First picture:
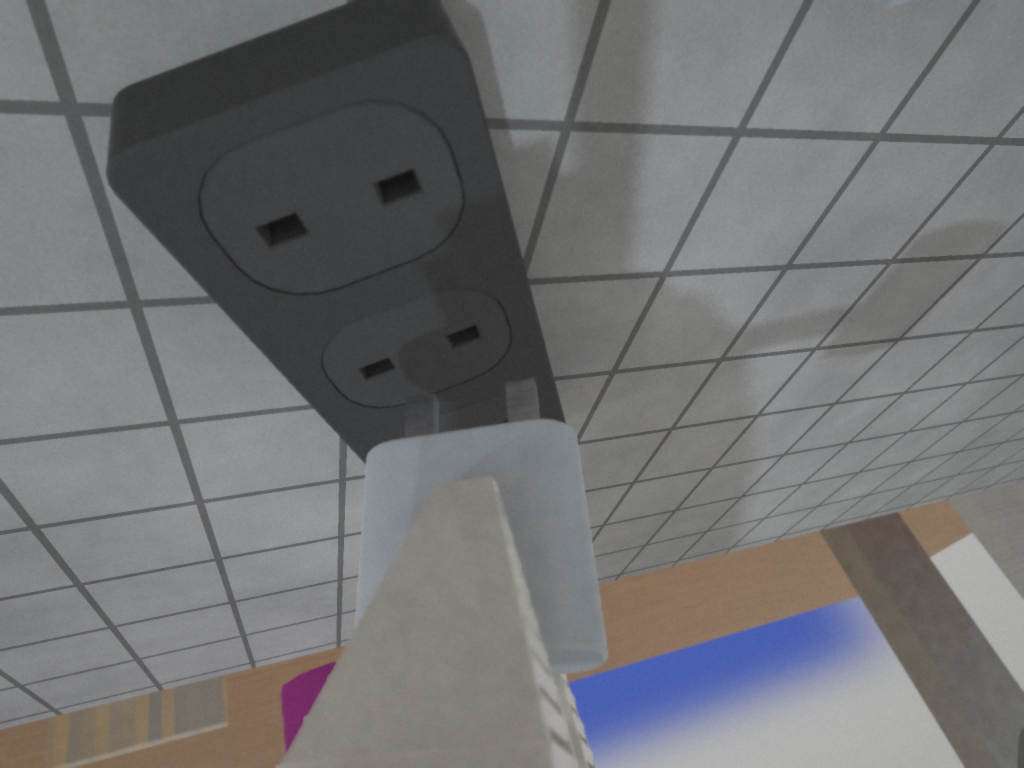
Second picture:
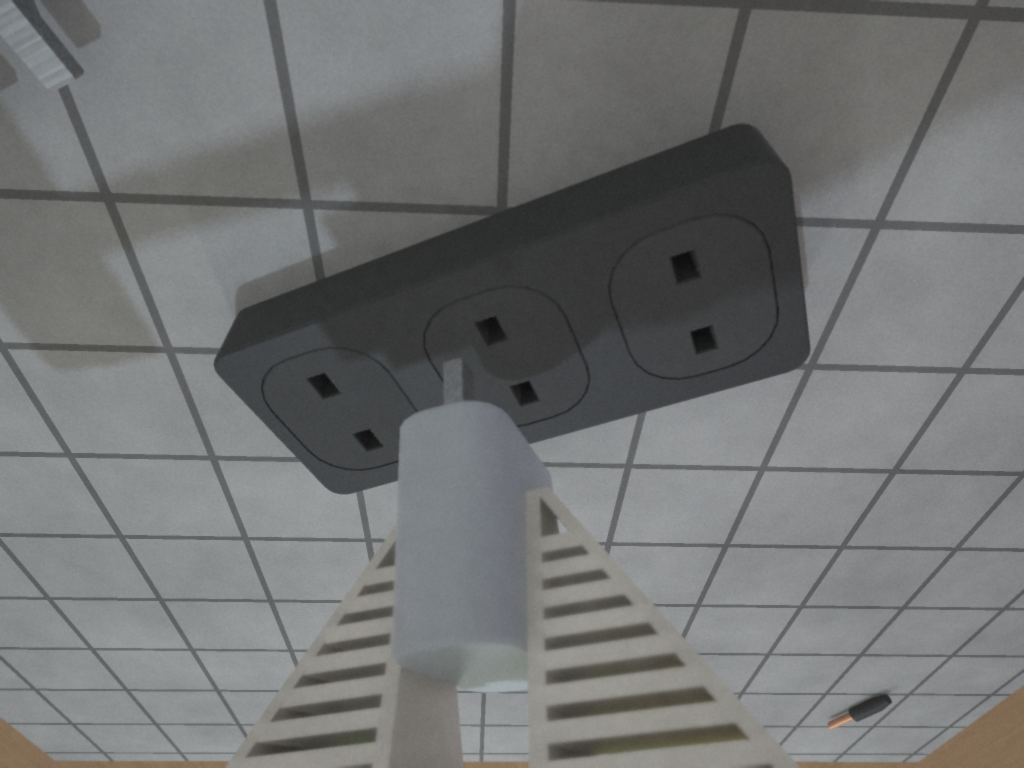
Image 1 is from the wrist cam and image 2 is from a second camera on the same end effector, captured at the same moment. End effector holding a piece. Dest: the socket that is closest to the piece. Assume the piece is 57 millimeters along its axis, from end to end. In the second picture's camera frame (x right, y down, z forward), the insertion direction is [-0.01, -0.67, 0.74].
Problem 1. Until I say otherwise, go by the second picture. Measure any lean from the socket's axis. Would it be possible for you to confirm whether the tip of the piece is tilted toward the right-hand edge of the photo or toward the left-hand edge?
It is tilted toward the left-hand edge.
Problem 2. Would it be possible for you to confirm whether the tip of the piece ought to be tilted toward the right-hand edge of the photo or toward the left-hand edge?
It ought to be tilted toward the right-hand edge.
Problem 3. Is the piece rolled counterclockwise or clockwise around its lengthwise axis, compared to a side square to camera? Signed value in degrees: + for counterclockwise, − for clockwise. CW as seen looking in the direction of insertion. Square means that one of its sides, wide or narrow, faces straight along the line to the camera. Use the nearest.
21
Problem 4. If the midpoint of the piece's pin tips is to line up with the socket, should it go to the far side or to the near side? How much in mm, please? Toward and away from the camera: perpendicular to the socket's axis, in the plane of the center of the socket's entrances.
7 mm to the far side
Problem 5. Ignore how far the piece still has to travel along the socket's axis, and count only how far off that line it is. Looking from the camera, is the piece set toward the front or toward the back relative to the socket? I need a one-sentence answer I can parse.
It is set toward the front.
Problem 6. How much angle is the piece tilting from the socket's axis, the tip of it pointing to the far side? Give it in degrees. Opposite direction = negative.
-13
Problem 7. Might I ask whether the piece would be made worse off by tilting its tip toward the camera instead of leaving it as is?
Yes
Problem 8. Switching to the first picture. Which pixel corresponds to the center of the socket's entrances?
(421, 353)
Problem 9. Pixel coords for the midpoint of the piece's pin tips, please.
(471, 391)
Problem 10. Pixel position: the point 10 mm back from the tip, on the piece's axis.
(472, 430)
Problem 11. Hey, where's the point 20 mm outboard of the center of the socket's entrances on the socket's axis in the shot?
(440, 421)
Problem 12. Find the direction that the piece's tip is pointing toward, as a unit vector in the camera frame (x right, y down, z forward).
[-0.07, -0.82, 0.57]
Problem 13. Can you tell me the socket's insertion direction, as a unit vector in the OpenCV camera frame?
[-0.29, -0.78, 0.55]
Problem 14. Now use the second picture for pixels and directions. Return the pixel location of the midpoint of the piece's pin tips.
(478, 393)
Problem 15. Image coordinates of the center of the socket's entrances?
(508, 363)
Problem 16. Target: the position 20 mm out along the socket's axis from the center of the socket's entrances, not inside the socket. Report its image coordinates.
(509, 421)
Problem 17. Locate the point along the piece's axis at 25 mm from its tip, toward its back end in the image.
(483, 498)
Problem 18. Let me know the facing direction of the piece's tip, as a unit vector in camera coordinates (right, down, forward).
[-0.07, -0.82, 0.57]
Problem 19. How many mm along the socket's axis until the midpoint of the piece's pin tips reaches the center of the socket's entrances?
18 mm
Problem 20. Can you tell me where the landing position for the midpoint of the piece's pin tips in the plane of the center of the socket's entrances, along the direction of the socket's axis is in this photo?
(480, 342)
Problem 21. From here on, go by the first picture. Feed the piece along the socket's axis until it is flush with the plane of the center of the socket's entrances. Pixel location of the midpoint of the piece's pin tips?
(451, 331)
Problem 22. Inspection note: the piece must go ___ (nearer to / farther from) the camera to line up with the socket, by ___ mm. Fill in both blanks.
Farther from, 5 mm
